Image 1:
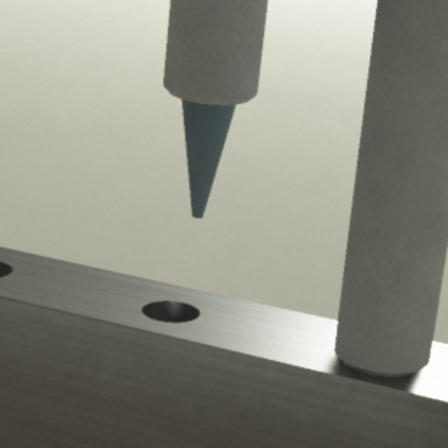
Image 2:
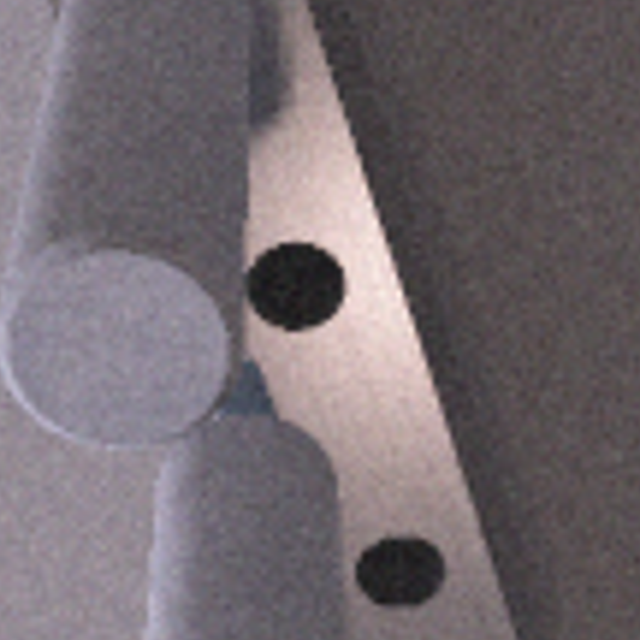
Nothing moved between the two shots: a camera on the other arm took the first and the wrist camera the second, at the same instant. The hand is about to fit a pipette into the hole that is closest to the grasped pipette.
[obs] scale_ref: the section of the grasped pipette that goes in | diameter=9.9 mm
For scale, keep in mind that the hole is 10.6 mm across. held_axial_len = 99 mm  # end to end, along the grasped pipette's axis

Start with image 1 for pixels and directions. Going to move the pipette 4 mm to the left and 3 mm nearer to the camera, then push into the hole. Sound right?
Yes. It's already straight, so go ahead.
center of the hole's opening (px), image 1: (171, 311)
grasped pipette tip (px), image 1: (197, 216)
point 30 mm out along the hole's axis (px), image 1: (182, 148)
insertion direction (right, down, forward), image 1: [-0.06, 0.91, 0.41]
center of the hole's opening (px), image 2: (295, 287)
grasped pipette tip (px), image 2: (249, 367)
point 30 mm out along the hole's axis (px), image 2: (299, 442)
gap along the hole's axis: 17 mm
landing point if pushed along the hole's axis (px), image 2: (250, 283)
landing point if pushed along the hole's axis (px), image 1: (190, 306)
